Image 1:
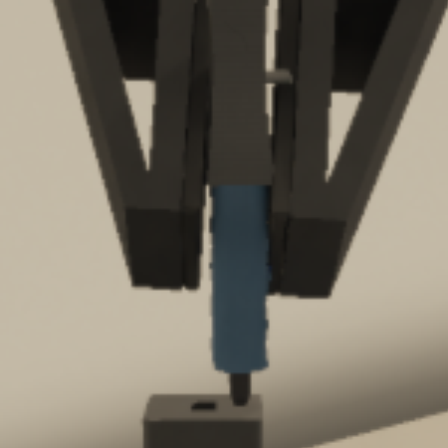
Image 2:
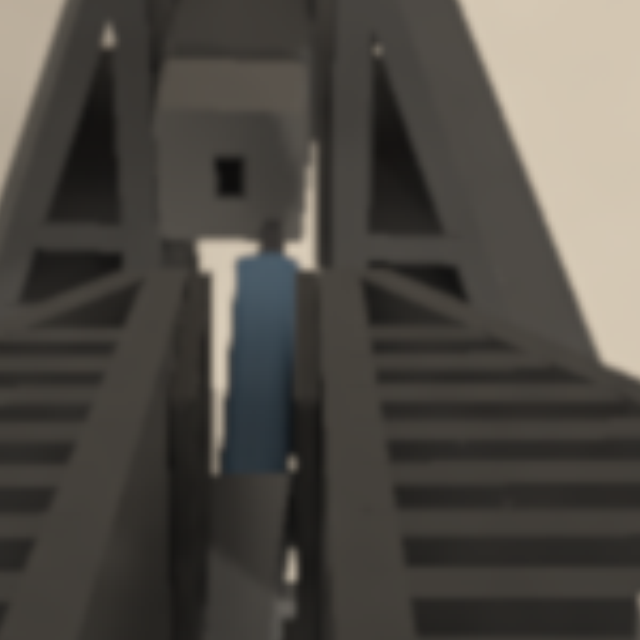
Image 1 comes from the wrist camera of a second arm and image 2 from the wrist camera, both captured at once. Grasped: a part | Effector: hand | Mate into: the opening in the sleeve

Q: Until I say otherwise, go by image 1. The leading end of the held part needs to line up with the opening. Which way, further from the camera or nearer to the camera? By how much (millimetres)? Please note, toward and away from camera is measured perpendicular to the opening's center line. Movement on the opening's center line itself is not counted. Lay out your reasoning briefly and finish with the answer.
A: Image 1: leading end at (239, 401), opening at (204, 406)
Image 2: leading end at (274, 226), opening at (230, 177)
Let g be the gap along the axis, d the offset away from image 1's camera, and s the offset to the right in image 1
s ≈ 3.1 mm
In image 1 it looks 0.4 mm out along the axis: 0.98 g + 0.19 d = 0.4
In image 2 it looks 3.0 mm out along the axis: 0.66 g - 0.75 d - 0.1 s = 3.0
Solving: g = 1.1 mm, d = -3.5 mm
Final answer: 3.5 mm further

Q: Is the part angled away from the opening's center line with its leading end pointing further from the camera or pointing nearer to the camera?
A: Further
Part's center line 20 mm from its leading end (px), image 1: (238, 181)
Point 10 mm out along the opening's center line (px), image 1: (203, 294)
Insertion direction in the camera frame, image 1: [0.00, 0.98, 0.19]
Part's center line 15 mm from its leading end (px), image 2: (260, 415)
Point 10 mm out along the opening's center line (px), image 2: (217, 274)
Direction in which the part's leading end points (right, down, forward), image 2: [0.06, -0.82, 0.57]
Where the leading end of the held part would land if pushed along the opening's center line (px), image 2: (275, 216)
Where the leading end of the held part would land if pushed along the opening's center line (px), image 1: (239, 414)

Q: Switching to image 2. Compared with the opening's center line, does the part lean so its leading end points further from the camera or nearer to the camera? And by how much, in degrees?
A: 16° nearer

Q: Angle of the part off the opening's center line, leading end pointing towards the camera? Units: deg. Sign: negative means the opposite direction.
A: 16
